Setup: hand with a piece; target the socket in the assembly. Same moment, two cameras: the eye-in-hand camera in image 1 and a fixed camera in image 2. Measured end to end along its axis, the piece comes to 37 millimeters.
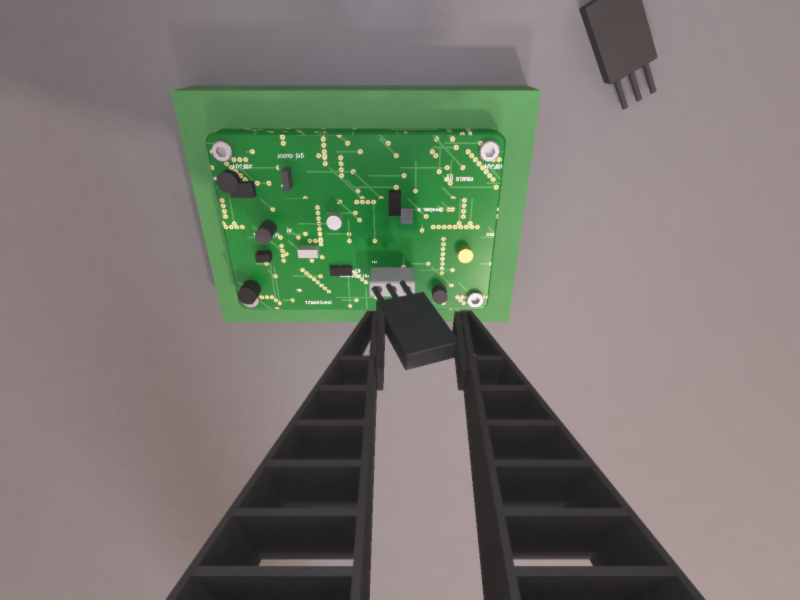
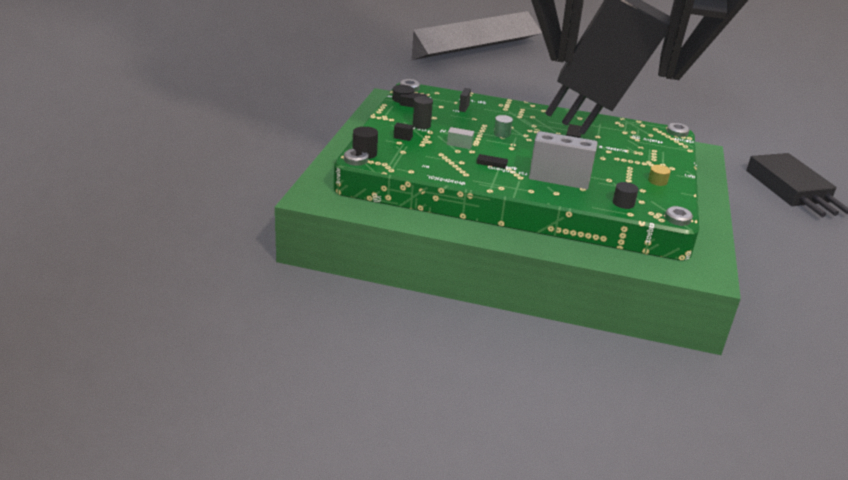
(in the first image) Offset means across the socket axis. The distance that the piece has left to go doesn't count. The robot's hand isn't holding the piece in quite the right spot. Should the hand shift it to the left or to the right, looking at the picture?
It should shift it to the right.
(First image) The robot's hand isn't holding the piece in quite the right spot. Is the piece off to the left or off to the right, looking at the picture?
It's off to the left.
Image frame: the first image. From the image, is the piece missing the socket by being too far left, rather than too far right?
Yes
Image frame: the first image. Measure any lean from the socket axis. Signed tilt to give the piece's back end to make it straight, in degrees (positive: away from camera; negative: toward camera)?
-6°
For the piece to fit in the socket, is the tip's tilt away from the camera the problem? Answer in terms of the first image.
No
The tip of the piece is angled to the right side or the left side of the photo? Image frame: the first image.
It is angled to the left side.
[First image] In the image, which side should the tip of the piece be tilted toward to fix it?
Right
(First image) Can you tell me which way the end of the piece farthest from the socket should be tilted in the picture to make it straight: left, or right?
Left
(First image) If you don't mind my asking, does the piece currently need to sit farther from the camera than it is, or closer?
farther
